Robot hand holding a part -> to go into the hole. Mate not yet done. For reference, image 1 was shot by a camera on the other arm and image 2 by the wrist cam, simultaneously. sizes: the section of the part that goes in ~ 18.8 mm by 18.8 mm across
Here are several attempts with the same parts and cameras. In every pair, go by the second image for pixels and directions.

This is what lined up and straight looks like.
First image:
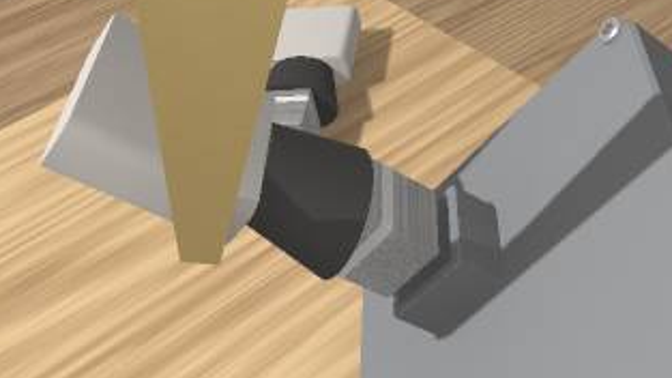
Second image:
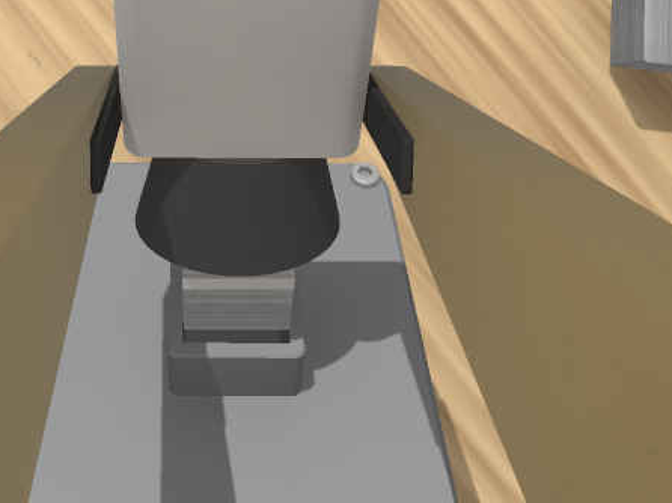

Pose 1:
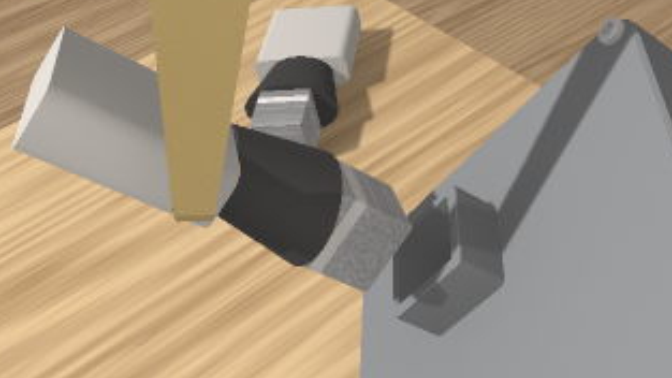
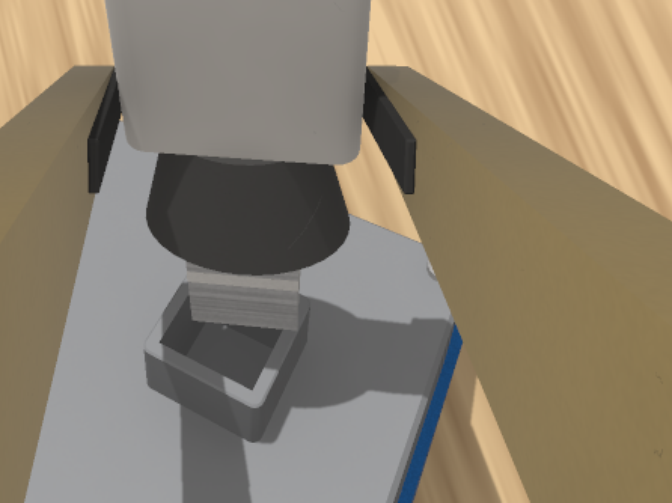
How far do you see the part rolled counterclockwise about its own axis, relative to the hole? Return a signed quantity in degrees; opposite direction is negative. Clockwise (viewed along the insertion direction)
21
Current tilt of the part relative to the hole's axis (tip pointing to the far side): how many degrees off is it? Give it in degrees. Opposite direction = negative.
0
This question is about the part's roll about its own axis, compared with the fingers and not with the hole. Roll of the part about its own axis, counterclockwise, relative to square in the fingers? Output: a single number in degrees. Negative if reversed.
-8
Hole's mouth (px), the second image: (228, 322)

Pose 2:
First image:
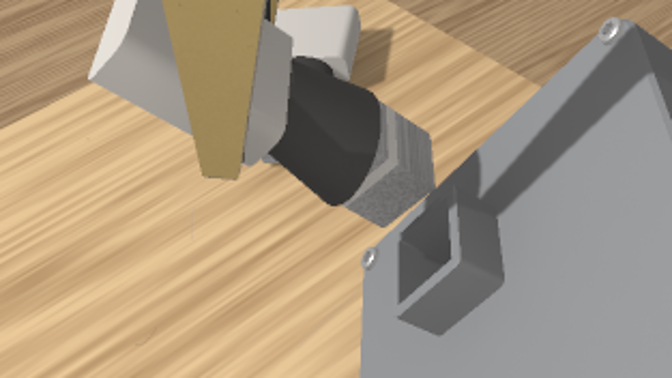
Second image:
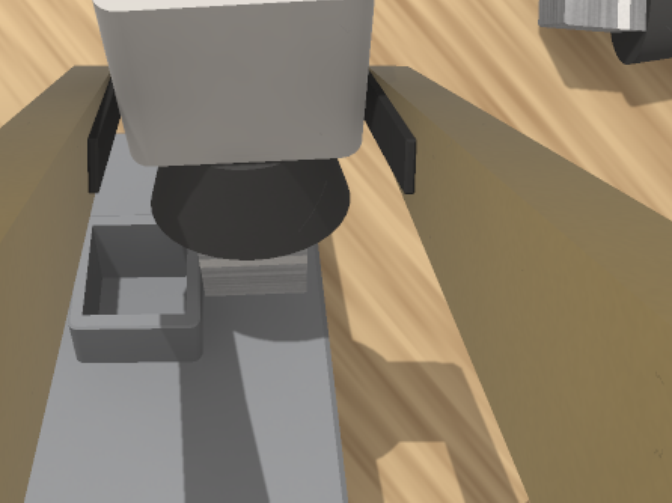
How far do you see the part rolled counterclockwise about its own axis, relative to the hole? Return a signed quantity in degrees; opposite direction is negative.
0
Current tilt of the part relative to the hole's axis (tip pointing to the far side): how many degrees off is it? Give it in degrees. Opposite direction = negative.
6
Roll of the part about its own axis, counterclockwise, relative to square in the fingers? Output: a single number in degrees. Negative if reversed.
0
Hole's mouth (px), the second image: (137, 267)

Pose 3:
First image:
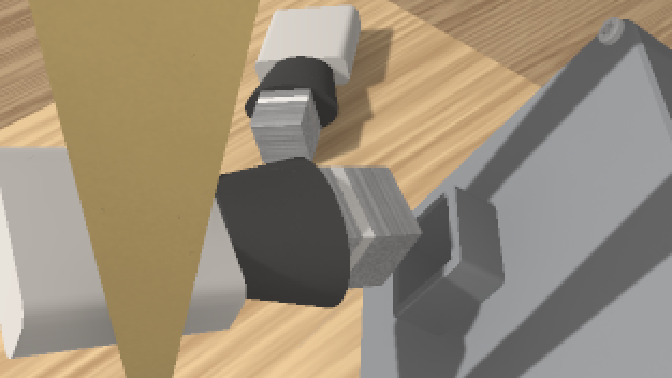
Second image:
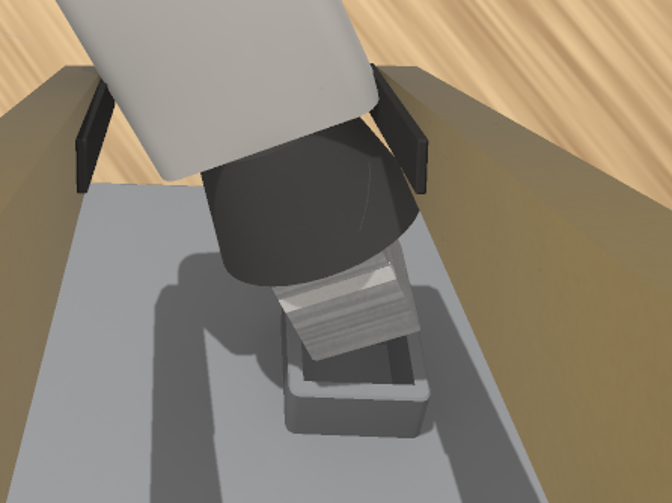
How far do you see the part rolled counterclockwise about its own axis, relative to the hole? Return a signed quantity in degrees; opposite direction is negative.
2
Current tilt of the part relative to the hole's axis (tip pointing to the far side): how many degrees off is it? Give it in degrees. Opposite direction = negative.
-3
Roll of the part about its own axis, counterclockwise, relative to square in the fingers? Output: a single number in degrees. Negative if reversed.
-2
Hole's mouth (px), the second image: (353, 332)
